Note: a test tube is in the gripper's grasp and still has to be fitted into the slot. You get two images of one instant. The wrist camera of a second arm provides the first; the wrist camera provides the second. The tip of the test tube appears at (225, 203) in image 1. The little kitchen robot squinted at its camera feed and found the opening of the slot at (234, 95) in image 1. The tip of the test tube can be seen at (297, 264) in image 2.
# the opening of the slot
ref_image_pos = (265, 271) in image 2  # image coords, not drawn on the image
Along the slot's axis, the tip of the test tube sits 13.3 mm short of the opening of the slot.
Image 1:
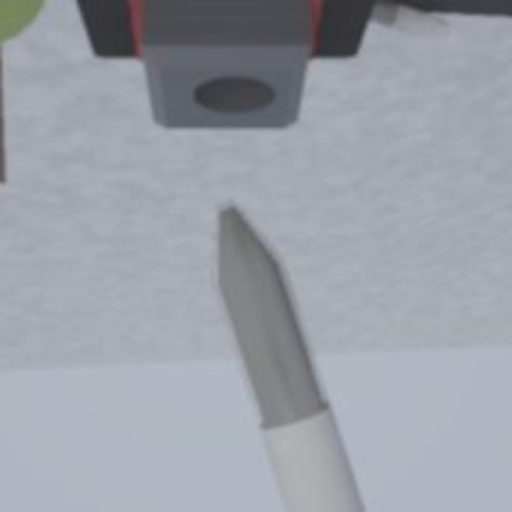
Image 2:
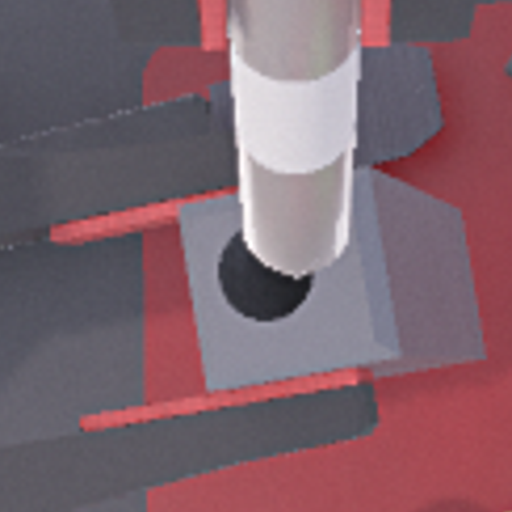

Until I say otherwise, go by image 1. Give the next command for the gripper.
Tilt the test tube's tail end 18° to the left and 18° toward the viewer, pivoting on its tip. Move the test tube 1.4 mm to the right and 7.1 mm toward the viewer. Then slide it straight in.
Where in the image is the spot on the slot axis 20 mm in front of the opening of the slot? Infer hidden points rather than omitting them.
(235, 232)
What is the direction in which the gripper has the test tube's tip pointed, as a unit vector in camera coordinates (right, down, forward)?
[-0.31, -0.95, -0.04]
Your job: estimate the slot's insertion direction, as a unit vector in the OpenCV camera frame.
[0.00, -0.96, 0.28]
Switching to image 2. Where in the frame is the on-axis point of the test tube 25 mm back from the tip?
(296, 155)
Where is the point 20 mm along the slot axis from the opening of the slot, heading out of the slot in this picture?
(213, 261)
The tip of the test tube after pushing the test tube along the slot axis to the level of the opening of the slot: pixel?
(327, 271)
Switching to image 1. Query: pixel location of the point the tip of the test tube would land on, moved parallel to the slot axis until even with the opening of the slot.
(224, 117)
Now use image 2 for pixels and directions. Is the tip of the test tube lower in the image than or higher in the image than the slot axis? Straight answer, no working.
higher
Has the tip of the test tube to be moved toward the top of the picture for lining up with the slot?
no
